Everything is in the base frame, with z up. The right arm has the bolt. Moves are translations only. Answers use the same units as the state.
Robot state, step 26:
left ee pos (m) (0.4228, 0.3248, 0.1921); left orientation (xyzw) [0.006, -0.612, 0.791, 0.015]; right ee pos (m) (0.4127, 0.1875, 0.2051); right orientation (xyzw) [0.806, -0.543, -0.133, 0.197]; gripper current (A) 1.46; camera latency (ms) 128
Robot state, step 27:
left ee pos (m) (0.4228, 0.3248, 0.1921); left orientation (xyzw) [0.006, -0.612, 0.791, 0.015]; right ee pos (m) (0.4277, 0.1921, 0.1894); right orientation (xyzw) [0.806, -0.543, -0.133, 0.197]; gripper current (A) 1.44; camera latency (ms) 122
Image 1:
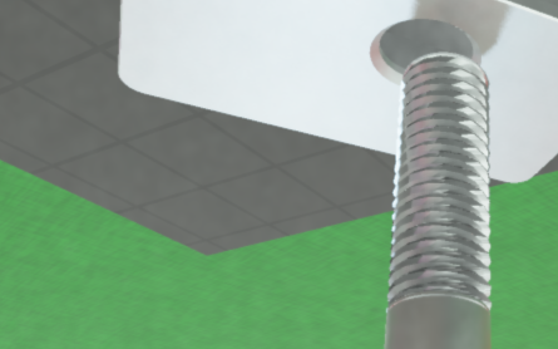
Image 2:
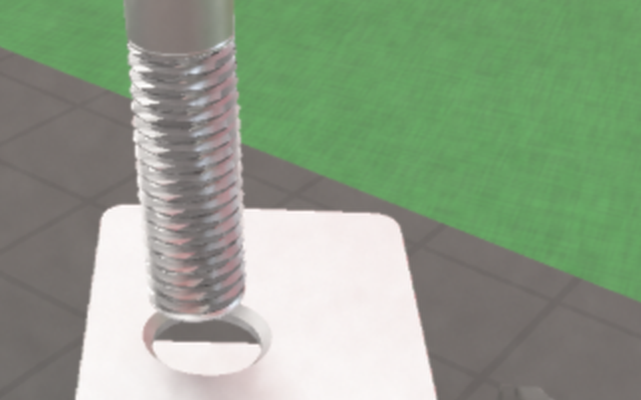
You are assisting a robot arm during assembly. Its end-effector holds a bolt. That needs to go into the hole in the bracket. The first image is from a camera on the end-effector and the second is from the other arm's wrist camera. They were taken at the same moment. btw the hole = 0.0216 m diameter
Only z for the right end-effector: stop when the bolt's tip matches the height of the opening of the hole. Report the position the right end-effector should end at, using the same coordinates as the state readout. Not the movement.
(0.4277, 0.1921, 0.1825)

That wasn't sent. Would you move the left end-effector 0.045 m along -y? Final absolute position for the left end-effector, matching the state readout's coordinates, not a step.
(0.4228, 0.2798, 0.1921)
